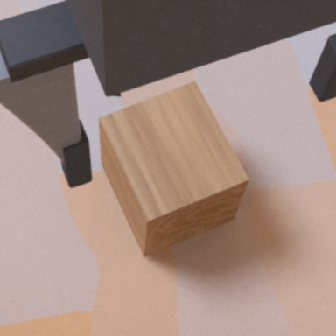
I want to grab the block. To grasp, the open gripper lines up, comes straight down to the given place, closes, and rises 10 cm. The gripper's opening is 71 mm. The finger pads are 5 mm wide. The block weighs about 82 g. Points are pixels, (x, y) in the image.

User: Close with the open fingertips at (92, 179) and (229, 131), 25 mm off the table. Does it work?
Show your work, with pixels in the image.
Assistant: Way in: clear.
The fingers overlap it by 27 mm from their tips.
Width at the pads: 48 mm
Once gripped, the pads press on it head-on.
Weight: about 82 g
Center of mass: (169, 171), 9 mm horizontally from the middle of where it's gripped
The pads can hold that.
Answer: Yes.
